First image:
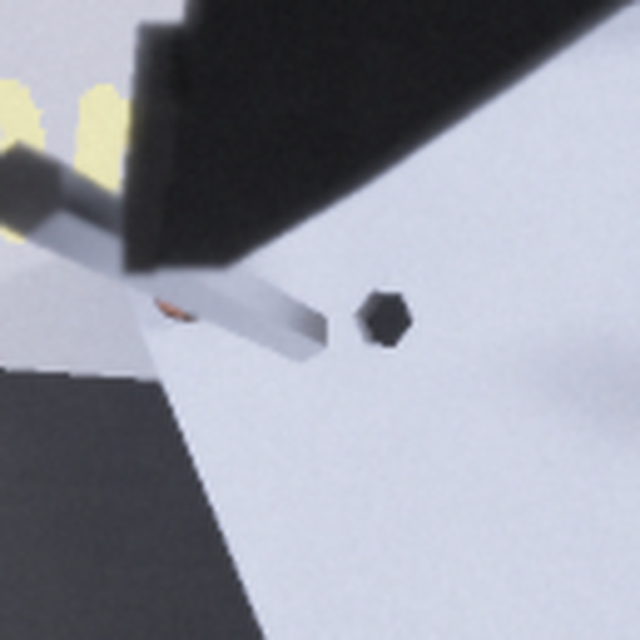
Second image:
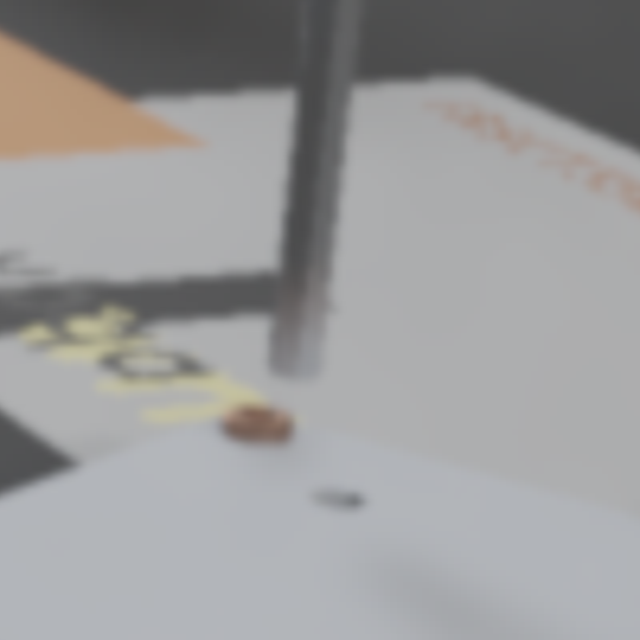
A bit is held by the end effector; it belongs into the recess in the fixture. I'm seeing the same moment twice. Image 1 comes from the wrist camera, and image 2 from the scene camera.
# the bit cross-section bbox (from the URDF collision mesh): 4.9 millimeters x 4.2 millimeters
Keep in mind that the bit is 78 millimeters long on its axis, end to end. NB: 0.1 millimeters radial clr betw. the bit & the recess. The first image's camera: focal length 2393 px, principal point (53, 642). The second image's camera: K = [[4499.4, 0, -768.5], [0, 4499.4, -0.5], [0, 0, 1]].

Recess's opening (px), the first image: (383, 319)
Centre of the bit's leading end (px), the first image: (302, 334)
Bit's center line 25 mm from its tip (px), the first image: (238, 301)
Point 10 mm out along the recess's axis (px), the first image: (360, 308)
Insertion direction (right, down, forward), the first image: [0.31, -0.05, 0.95]
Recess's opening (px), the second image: (337, 499)
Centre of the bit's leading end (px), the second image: (293, 374)
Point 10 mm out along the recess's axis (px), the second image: (345, 386)
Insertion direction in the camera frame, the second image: [-0.01, 0.97, 0.23]
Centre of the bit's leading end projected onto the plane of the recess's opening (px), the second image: (285, 484)
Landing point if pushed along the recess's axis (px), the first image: (327, 343)
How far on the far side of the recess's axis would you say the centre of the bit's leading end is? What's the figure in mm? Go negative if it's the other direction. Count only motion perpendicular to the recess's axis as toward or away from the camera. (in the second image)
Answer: 2.7
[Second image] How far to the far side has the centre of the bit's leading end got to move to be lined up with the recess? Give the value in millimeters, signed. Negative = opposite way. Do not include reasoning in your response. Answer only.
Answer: -2.7
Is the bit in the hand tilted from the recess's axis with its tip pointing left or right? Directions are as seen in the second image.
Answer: Left
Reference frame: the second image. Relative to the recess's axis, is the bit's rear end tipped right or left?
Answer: Right
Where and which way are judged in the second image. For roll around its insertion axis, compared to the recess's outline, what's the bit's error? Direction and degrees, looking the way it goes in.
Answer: Clockwise 21.3°
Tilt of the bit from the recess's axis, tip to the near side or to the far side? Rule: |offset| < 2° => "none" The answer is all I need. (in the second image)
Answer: none
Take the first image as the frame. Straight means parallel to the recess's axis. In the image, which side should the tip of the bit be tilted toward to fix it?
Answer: Right
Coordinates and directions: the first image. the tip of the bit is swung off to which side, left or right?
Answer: left
